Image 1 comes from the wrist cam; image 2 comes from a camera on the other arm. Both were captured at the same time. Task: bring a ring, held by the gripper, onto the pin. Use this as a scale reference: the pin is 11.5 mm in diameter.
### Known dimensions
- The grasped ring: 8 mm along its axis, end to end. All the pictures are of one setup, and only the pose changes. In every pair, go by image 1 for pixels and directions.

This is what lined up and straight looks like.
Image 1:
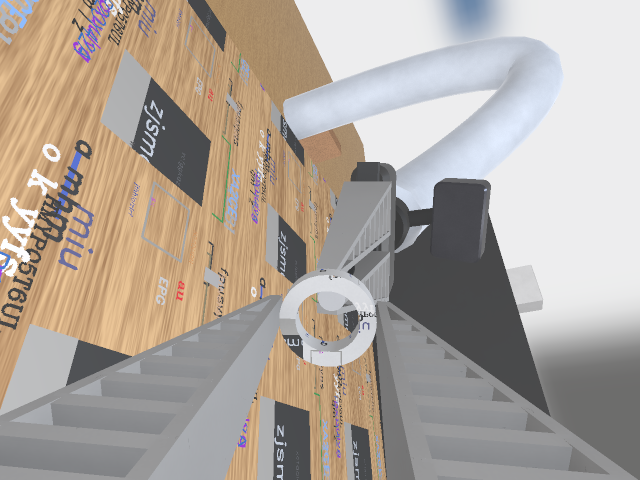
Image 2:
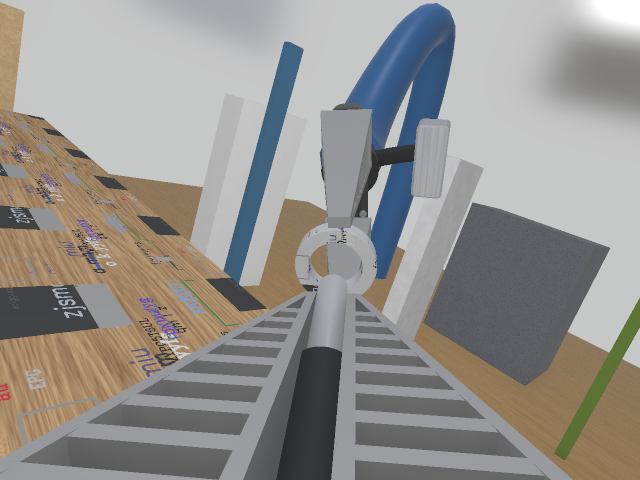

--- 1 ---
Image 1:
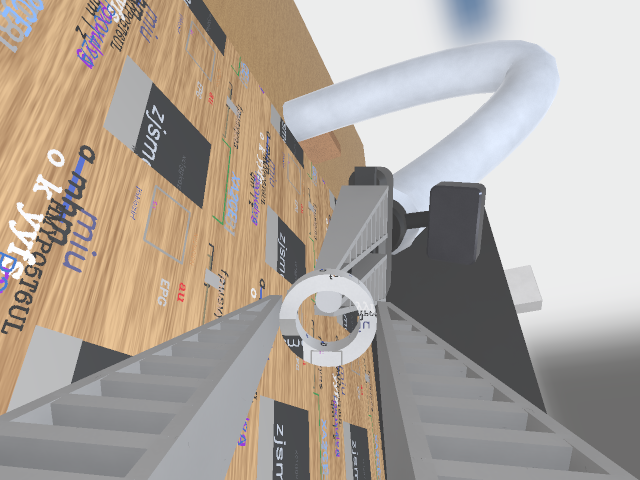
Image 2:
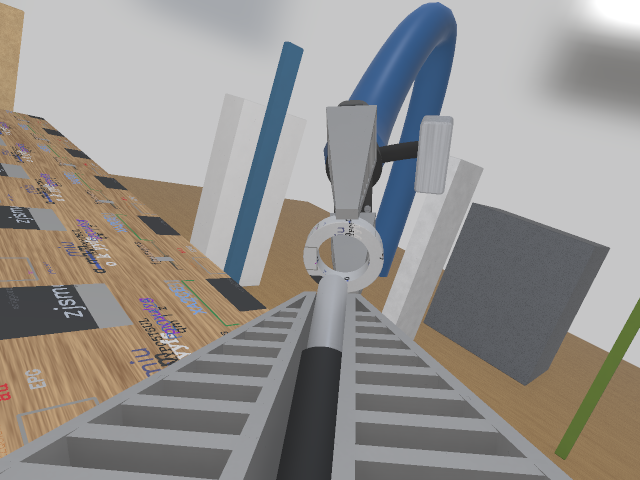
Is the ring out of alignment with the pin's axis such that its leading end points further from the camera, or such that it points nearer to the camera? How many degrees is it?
1° further
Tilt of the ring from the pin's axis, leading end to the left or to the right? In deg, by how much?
2° left
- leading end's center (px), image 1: [328, 313]
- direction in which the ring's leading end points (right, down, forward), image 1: [0.05, -0.19, 0.98]

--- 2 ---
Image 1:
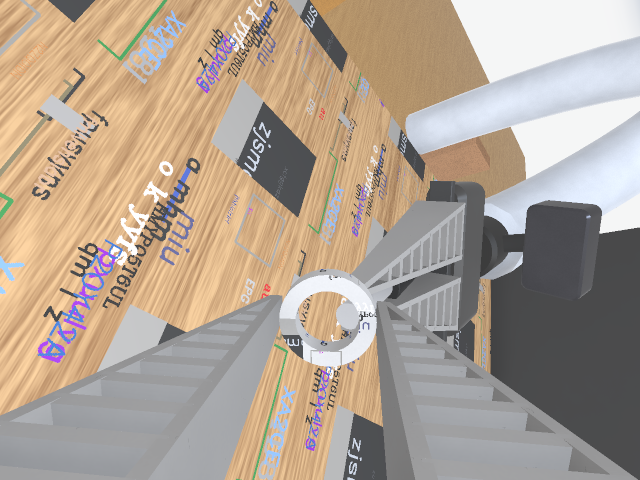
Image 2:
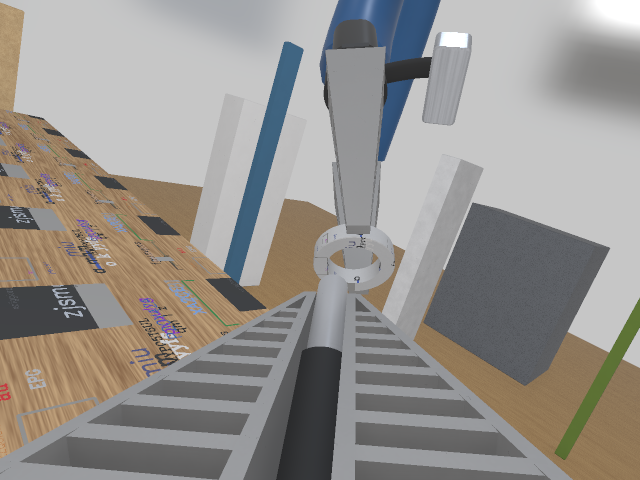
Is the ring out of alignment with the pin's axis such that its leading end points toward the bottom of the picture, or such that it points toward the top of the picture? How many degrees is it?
2° up
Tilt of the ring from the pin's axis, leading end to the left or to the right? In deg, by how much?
21° left
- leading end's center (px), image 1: [328, 313]
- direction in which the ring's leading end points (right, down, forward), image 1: [0.09, -0.21, 0.97]

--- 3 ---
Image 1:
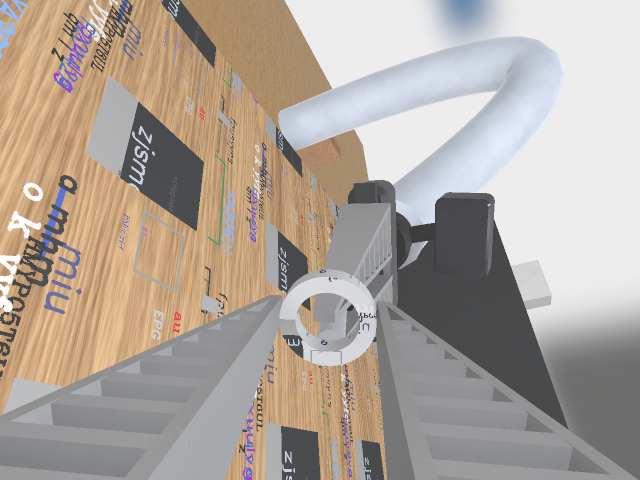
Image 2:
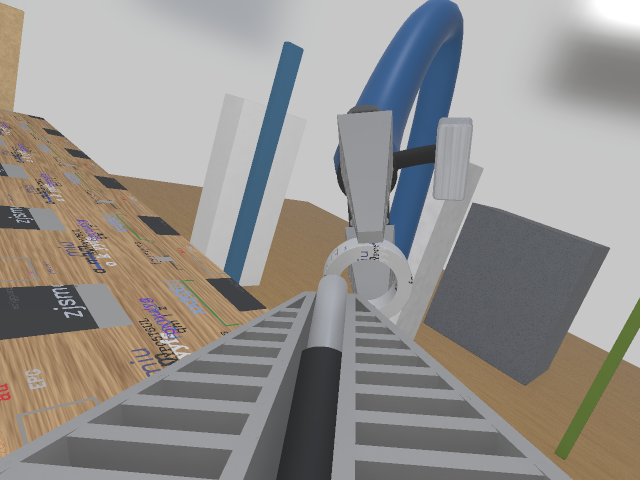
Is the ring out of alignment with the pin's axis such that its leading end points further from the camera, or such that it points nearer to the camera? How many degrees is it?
3° nearer
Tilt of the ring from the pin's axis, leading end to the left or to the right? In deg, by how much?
0°
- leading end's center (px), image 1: [329, 312]
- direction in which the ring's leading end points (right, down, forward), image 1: [0.10, -0.26, 0.96]

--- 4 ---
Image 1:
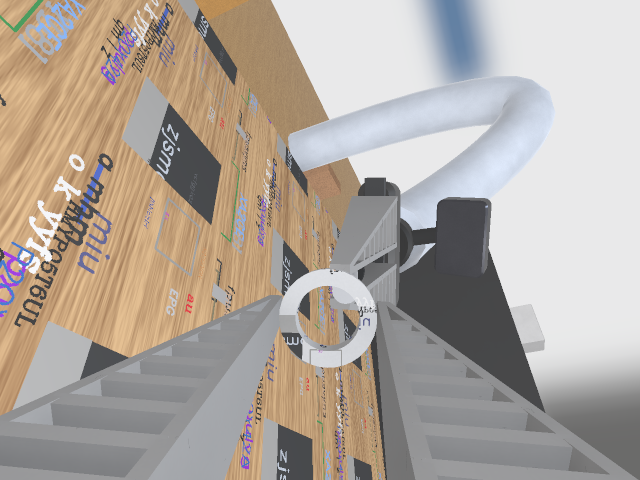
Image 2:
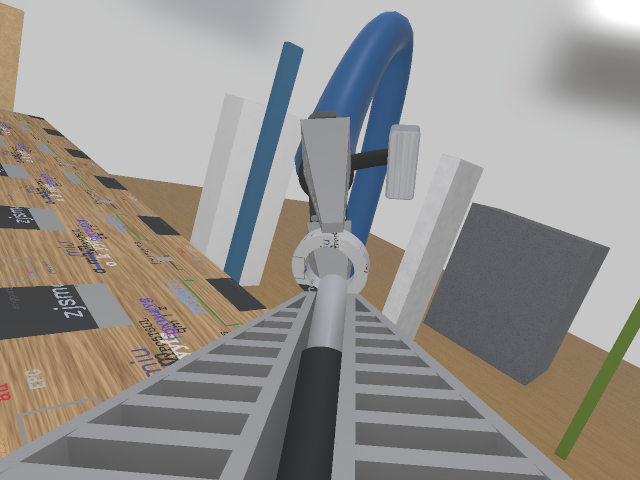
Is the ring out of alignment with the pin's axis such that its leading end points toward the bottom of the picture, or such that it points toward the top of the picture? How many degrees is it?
8° down
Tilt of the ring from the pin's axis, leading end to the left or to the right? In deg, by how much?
1° left
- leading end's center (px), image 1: [328, 314]
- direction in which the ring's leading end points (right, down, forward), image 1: [0.06, 0.02, 1.00]
